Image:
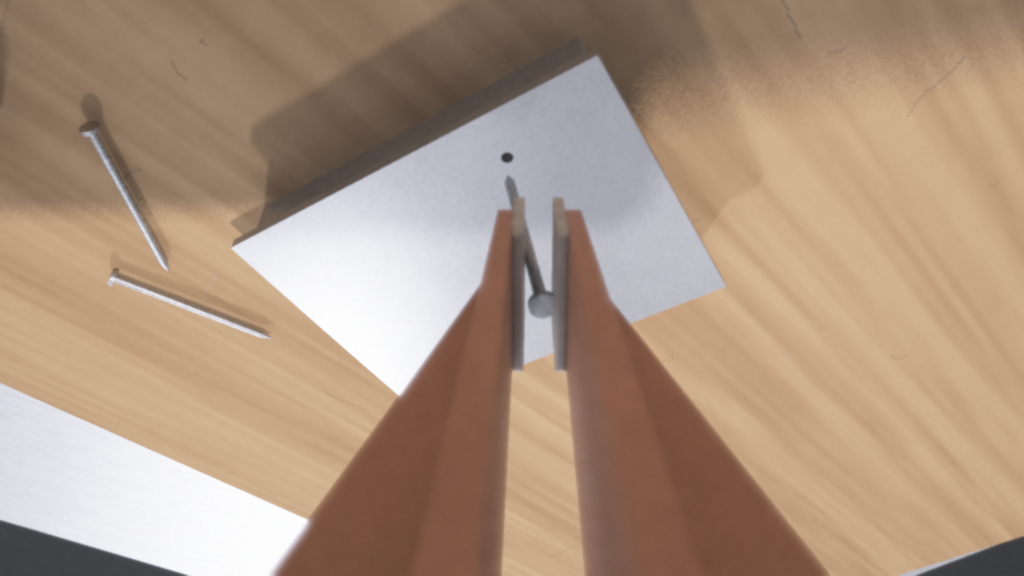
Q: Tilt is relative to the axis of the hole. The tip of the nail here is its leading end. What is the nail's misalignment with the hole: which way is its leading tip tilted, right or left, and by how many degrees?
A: Left, 7 degrees
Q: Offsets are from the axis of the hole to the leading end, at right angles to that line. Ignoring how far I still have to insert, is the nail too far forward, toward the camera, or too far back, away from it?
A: It's too far forward.
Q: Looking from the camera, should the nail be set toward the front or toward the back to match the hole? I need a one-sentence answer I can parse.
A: It should be set toward the back.
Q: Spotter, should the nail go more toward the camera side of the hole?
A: No
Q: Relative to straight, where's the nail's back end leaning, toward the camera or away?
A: It's leaning toward the camera.
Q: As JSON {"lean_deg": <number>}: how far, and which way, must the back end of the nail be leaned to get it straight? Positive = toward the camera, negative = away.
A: {"lean_deg": -10}
